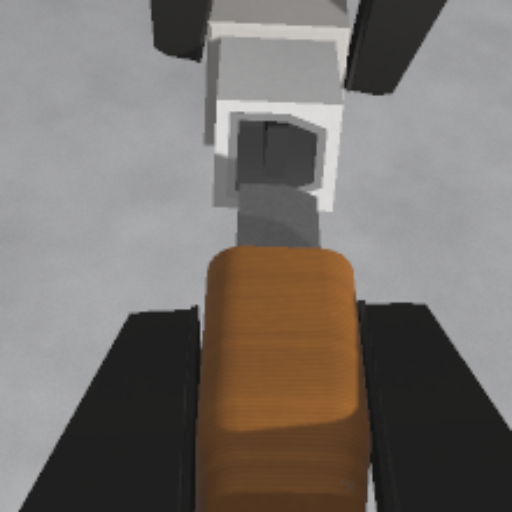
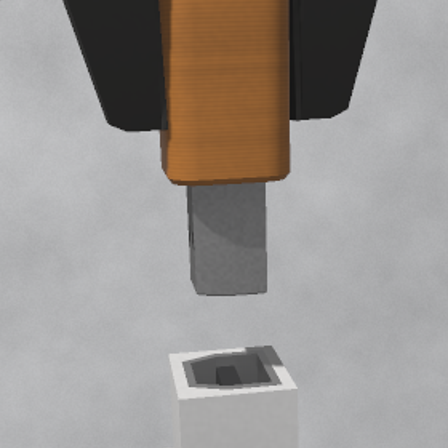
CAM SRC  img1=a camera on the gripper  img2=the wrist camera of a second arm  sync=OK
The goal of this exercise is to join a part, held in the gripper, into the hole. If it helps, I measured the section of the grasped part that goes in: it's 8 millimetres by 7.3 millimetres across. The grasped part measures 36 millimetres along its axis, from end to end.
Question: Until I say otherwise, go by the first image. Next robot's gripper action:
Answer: It's lined up and straight, so slide it straight in.
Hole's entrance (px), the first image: [276, 157]
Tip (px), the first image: [276, 217]
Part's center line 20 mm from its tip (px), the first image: [278, 377]
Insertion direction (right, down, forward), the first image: [-0.03, -0.48, 0.88]
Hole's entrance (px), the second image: [228, 370]
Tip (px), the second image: [227, 286]
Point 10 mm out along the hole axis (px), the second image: [226, 284]
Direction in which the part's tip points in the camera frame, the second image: [0.03, 0.95, 0.30]
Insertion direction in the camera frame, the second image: [0.03, 0.95, 0.30]
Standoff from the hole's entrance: 0.0098 m
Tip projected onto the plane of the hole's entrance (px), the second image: [229, 370]
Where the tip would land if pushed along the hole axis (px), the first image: [275, 157]
